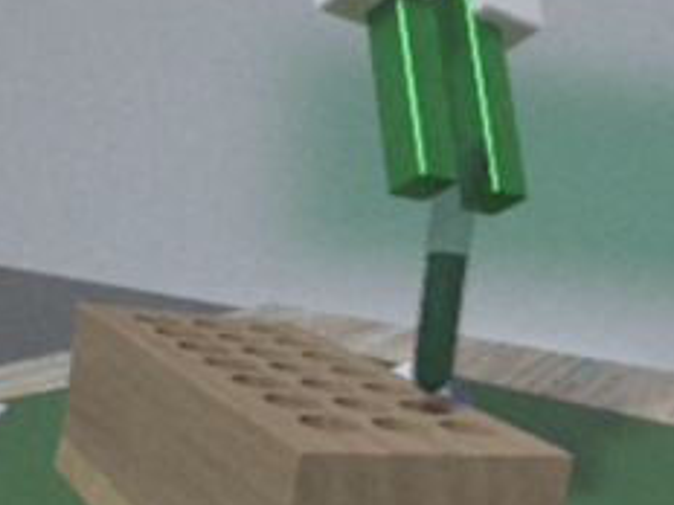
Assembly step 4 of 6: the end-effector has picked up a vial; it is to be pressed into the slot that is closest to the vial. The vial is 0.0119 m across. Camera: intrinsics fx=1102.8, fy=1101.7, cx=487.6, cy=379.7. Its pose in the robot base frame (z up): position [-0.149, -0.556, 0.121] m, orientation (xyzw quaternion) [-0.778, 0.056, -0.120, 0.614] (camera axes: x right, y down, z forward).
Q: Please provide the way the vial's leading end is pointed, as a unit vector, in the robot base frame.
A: [-0.03, -0.03, -1.00]
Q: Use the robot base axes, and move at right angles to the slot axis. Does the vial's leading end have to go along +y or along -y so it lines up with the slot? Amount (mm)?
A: Hard to tell from this view: probably between 7.0 mm -y and 4.0 mm +y. I'd look again from closer, or from another side.
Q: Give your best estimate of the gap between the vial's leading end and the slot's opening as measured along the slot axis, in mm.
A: 3.2 mm
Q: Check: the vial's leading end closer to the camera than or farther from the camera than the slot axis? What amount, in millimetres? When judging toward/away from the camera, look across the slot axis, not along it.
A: Hard to tell from this view: somewhere between 8.0 mm closer and 8.0 mm farther. I'd look again from closer, or from another side.
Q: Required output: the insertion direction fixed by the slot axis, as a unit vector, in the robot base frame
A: [-0.08, -0.03, -1.00]
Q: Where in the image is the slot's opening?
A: (425, 407)
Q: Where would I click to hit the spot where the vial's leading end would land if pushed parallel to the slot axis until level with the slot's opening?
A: (427, 405)
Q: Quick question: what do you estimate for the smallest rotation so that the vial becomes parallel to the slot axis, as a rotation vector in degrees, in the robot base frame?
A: [0, 3, 0]
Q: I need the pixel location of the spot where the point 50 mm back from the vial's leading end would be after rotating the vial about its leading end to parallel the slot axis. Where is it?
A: (464, 207)
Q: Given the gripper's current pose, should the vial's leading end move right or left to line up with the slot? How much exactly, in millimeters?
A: left, 0.3 mm
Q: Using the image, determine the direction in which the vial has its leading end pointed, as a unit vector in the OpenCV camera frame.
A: [-0.14, 0.97, 0.18]
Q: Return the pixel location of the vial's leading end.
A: (429, 394)
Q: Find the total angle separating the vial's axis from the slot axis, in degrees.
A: 3°
